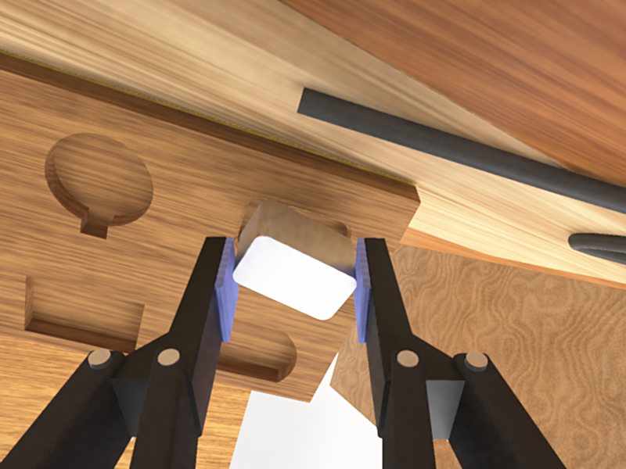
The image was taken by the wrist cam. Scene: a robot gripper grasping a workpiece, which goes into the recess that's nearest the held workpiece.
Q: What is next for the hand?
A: Turn the workpiece 12° anticlockwise, as seen from its rear end. Move the workpiece 1.8 mm to the left and 6.1 mm away from the viewer. Then push it straight in.

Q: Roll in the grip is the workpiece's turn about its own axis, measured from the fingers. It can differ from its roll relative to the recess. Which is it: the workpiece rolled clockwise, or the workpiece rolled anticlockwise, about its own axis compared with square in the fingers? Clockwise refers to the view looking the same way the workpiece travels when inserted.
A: clockwise
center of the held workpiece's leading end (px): (297, 240)
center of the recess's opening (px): (292, 237)
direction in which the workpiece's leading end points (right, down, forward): [0.00, -0.57, 0.82]
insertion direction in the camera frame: [0.00, -0.57, 0.82]
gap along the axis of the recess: 10.5 mm
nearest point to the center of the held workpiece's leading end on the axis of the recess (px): (291, 254)
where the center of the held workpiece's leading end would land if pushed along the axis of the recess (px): (297, 223)
